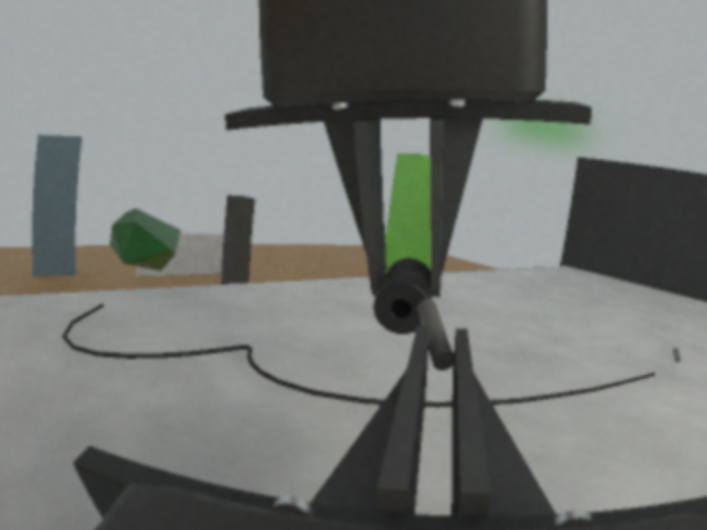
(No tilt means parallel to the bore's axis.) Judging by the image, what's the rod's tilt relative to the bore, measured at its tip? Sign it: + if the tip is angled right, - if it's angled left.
-12.8°
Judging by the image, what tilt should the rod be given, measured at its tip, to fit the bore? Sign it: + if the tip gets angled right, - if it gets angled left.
12.8°
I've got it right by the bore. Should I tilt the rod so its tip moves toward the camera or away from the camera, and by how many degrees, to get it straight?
Tip away from the camera, 5.4°
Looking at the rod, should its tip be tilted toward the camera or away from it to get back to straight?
away
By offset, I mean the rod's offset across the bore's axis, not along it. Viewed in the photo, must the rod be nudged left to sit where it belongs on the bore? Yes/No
Yes
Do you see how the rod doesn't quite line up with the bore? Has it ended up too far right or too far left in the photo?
It's ended up too far right.
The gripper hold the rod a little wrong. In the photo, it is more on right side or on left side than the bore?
Right side
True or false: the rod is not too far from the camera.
True
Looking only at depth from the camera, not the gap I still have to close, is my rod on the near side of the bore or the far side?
It's on the near side.
